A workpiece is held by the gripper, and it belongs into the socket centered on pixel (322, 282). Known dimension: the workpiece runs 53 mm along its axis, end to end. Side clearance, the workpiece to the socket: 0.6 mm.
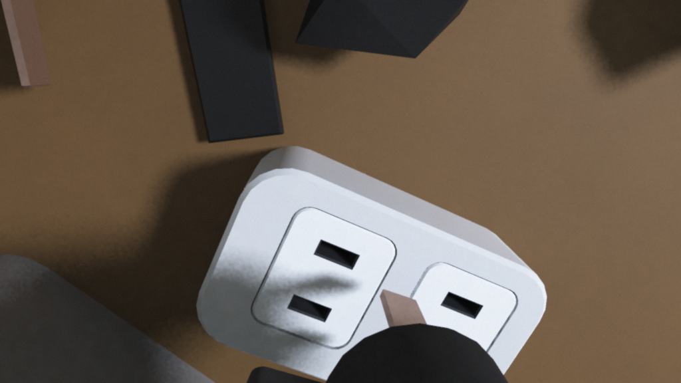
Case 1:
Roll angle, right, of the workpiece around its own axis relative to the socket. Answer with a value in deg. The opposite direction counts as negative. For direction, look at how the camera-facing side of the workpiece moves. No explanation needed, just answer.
-4
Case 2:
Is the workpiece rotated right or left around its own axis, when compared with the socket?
left
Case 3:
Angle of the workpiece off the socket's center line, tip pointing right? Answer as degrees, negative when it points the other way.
-1
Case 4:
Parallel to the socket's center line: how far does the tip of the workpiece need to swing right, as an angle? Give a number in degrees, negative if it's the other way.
1
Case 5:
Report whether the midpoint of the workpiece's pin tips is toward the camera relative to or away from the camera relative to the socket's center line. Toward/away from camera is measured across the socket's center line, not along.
away
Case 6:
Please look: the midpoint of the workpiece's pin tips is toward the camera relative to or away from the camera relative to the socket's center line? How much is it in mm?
away, 6 mm
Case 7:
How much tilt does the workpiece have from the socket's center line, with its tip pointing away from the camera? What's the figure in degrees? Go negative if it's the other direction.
2
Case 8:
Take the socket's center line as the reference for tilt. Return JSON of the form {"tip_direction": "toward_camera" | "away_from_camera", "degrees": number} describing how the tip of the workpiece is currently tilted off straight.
{"tip_direction": "away_from_camera", "degrees": 2}
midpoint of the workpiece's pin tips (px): (383, 327)
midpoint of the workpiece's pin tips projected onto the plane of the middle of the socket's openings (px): (376, 300)
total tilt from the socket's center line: 2°
